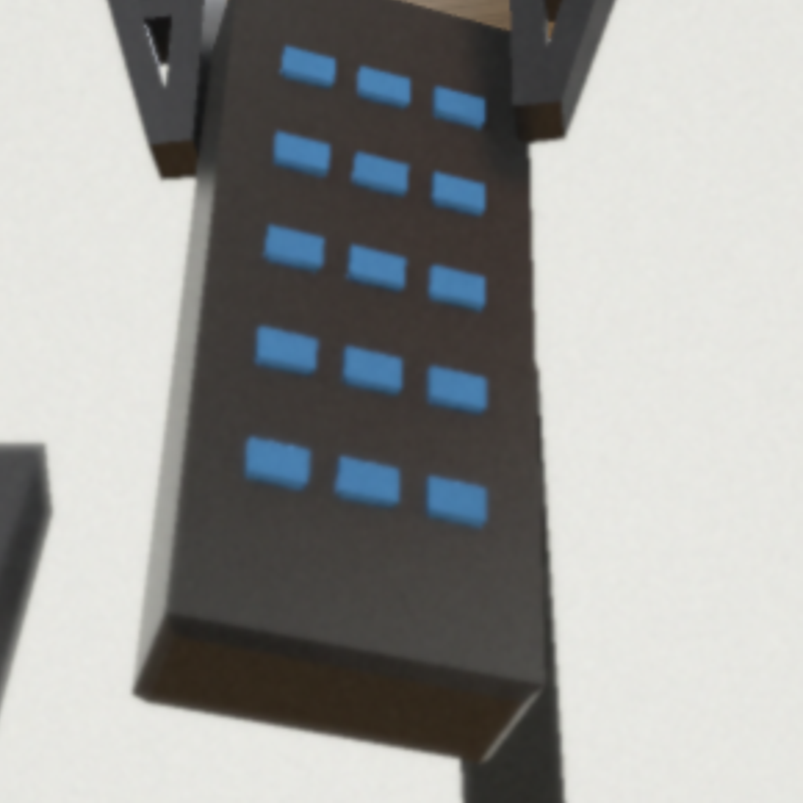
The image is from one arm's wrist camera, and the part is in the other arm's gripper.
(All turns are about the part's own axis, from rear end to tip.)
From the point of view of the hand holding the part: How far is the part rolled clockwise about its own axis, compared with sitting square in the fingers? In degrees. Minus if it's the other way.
-27
